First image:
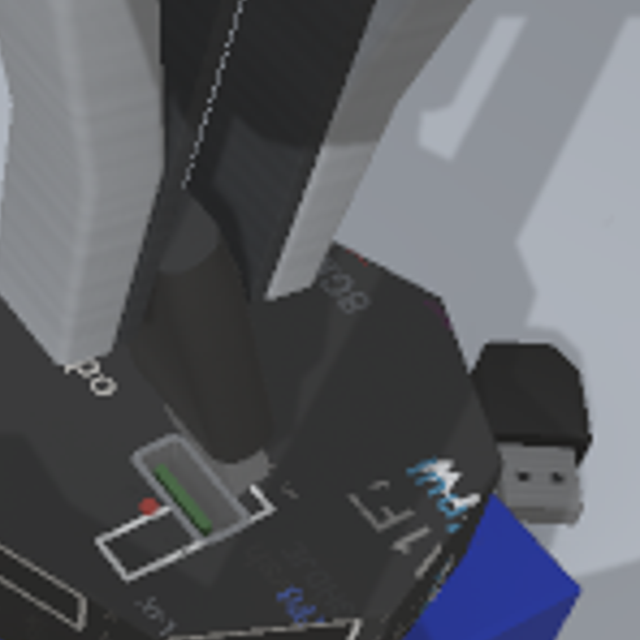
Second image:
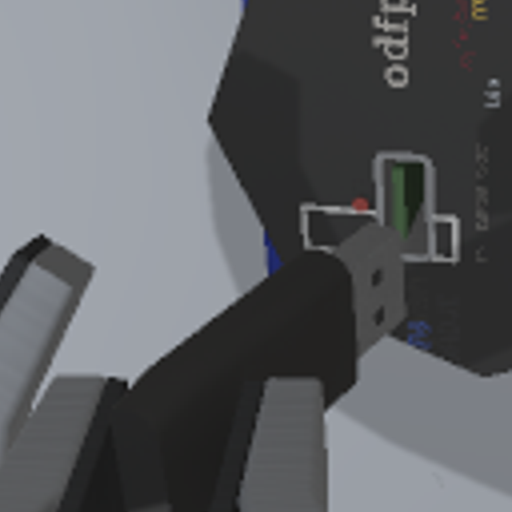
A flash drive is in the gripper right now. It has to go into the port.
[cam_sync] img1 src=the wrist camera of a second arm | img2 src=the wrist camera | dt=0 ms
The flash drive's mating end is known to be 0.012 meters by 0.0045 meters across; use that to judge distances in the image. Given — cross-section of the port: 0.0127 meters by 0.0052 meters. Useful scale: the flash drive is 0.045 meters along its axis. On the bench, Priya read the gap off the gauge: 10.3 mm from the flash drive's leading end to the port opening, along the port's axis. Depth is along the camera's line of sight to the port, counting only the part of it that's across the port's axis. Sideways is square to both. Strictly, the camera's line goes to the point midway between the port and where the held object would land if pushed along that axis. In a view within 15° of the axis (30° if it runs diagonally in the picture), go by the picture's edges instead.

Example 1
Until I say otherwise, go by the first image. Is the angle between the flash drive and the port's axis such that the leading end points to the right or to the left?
Right

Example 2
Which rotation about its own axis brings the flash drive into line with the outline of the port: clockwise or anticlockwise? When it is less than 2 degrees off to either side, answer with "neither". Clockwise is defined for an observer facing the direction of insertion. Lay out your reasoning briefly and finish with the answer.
Across its leading end, its midline runs from (201, 458) to (237, 434)
Matched to the port, that would run from (201, 458) to (237, 434)
So it's rolled about 0°
Answer: neither

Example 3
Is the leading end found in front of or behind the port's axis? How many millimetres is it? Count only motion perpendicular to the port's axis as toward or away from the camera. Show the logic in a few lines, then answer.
The first image: leading end at (219, 446), port at (190, 488)
The second image: leading end at (388, 269), port at (405, 208)
Let g be the gap along the axis, d the offset away from the first image's camera, and s the offset to the right in the first image
s ≈ 2.0 mm
In the first image it looks 4.9 mm out along the axis: 0.62 g + 0.78 d - 0.01 s = 4.9
In the second image it looks 7.4 mm out along the axis: 0.51 g - 0.8 d + 0.32 s = 7.4
Solving: g = 10.3 mm, d = -1.9 mm
Answer: 1.9 mm in front

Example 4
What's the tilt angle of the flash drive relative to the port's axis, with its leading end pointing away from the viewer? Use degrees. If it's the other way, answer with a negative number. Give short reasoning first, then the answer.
Leading end at (219, 446)
30 mm back along its center line: (174, 297)
If it were straight, that would be at (268, 239)
The difference has a component of 61.3 px toward the viewer
At about 8.0 px/mm, that's 61.3 / 8.0 = 7.7 mm
Its back end leans asin(7.7 / 30) = 15° that way, so its leading end points away from the viewer
Answer: 15
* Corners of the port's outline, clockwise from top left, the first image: (138, 457), (177, 439), (243, 520), (204, 539)
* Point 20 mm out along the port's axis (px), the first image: (217, 367)
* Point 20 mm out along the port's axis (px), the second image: (367, 291)
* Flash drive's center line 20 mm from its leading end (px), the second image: (289, 352)
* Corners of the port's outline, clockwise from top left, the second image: (381, 158), (425, 161), (428, 255), (386, 252)
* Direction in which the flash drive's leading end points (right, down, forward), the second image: [0.48, -0.54, 0.69]
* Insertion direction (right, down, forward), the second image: [0.15, -0.60, 0.78]
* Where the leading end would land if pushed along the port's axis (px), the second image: (406, 228)
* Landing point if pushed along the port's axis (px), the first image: (205, 505)

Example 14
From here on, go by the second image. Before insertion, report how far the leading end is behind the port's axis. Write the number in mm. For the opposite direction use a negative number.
2.5

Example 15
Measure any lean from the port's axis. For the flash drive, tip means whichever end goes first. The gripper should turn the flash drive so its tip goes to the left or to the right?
So the tip goes to the left.

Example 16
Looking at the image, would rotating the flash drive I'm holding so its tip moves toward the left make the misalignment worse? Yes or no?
No
